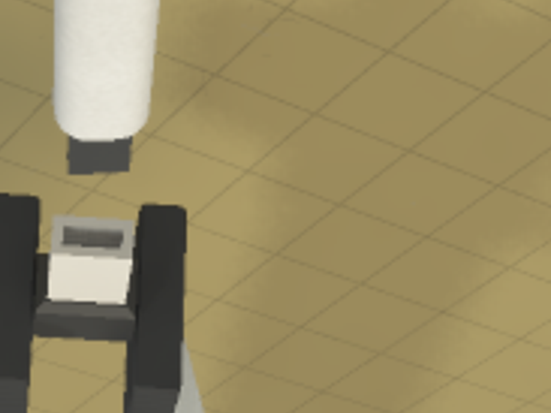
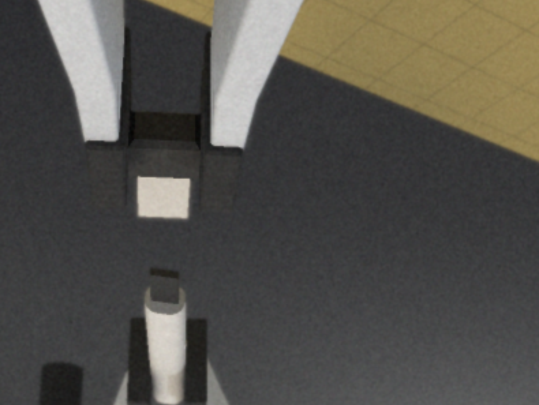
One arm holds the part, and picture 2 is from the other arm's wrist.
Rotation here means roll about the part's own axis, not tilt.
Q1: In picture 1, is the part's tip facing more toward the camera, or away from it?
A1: away

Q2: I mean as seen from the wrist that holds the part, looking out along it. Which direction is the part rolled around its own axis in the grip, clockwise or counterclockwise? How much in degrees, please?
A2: 7.5° counterclockwise

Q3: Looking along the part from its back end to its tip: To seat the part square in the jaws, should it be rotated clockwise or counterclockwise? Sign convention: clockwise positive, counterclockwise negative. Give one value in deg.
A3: +7.5

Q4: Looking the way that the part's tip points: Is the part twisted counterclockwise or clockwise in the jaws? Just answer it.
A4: counterclockwise

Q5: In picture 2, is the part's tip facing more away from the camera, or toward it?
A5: toward
